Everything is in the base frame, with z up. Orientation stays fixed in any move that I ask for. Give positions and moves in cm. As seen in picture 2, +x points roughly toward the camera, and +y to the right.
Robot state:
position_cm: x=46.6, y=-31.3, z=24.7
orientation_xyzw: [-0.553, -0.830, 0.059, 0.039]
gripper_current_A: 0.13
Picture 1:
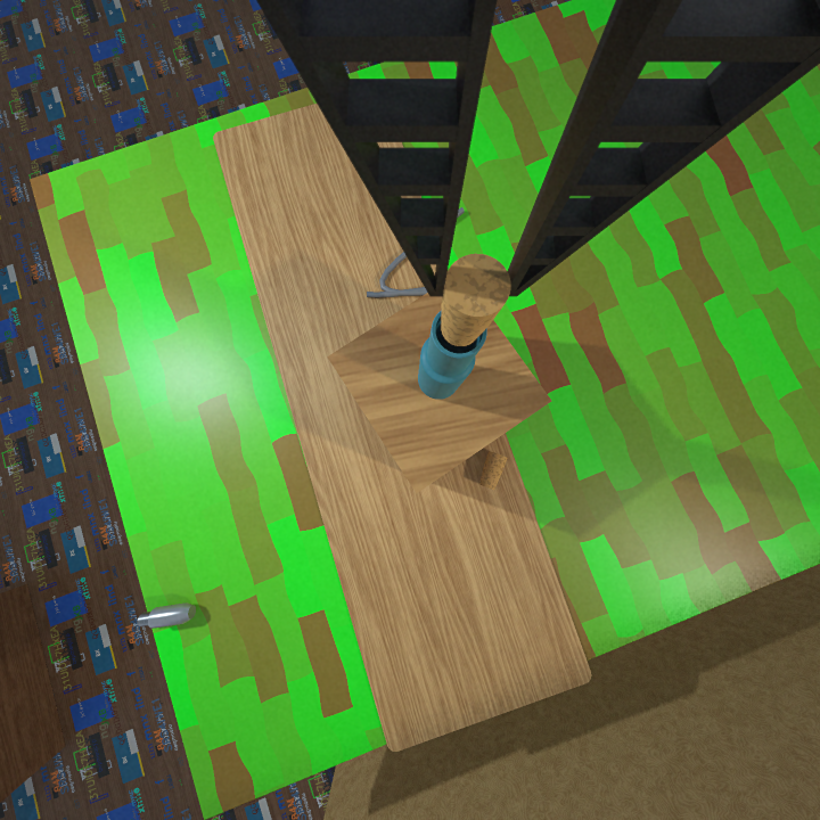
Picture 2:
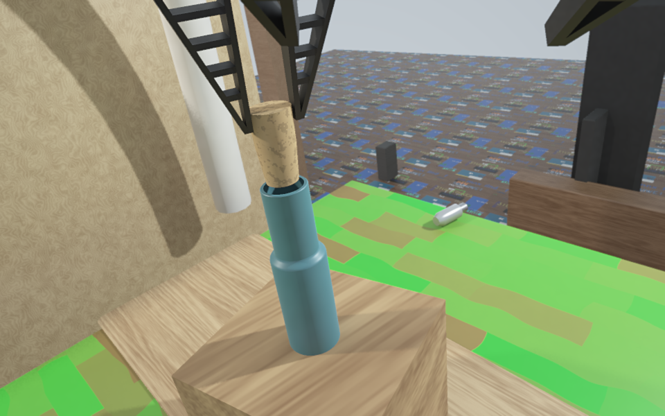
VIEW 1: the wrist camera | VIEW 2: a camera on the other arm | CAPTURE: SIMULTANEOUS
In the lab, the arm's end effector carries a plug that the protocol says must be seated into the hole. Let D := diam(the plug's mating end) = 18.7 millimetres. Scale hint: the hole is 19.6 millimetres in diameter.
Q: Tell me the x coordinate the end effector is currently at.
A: 46.6 cm

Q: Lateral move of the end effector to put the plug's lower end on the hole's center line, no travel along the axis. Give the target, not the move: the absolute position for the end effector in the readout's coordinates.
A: x=46.6, y=-31.3, z=24.7

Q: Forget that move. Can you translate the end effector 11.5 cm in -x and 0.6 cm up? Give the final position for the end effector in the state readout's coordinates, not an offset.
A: x=35.1, y=-31.3, z=25.3
